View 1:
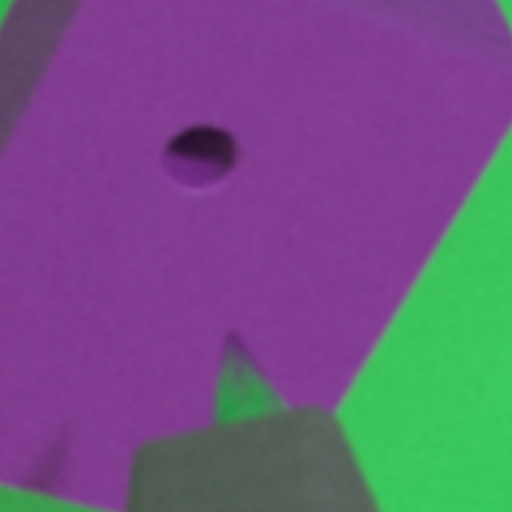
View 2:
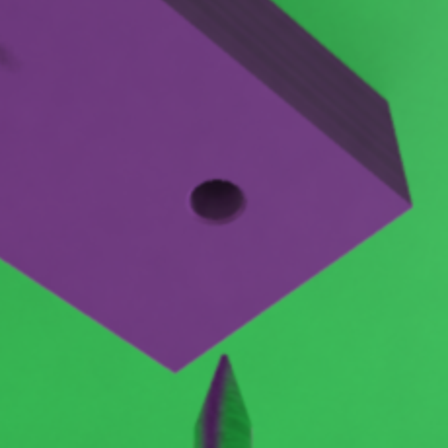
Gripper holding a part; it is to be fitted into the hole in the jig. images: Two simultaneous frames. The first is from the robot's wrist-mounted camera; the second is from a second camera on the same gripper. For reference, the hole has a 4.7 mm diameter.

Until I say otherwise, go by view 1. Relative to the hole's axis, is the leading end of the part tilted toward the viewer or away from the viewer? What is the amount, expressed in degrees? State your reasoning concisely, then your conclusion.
If it were straight, the part would be seen about 41° from end-on
It's seen about 44° from end-on
Its tail end leans 44 - 41 = 3° away from the viewer, so its leading end points toward the viewer
Answer: 3 degrees toward
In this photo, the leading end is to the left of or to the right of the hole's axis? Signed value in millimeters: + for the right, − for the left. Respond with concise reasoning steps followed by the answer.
Leading end at x=231, y=334, hole at x=200, y=160
Gap along the axis ≈ 16.1 mm
Pushed straight in, it lands at x=197, y=158
Its miss has a component of 2.7 px to the left
Scale that way ≈ 16.2 px/mm
Offset = 2.7 / 16.2 = 0.2 mm
Answer: -0.2
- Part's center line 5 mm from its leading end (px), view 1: x=245, y=402
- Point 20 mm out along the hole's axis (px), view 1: x=245, y=387
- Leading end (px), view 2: x=224, y=356
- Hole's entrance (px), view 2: x=216, y=202
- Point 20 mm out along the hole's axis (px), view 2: x=223, y=404
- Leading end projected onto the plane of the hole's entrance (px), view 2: x=218, y=201
